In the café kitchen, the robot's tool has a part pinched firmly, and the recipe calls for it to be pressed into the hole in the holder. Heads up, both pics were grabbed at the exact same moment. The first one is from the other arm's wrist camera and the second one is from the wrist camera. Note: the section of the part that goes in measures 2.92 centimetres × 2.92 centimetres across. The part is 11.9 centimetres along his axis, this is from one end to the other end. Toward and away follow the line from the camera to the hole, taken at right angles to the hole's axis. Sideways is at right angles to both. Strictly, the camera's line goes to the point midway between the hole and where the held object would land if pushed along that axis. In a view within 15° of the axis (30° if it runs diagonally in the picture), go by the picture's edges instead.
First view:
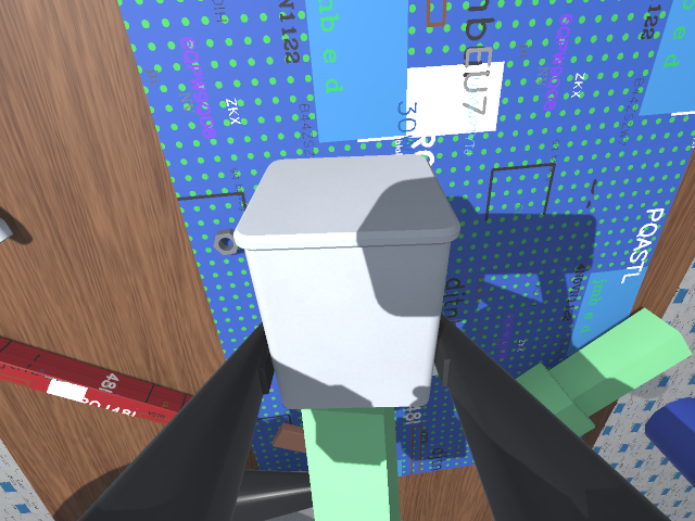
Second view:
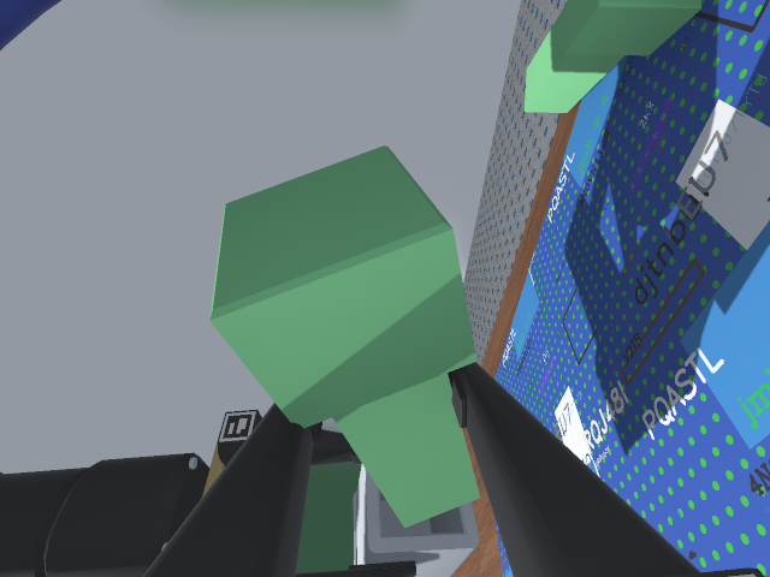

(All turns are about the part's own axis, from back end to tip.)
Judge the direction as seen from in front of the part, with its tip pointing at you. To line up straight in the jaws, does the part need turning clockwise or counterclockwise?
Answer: counterclockwise
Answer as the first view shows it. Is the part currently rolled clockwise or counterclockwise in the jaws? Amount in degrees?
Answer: clockwise, 11 degrees
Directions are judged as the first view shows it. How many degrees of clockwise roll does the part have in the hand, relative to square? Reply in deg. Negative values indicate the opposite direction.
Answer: 11
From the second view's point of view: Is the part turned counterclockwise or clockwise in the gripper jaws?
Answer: counterclockwise
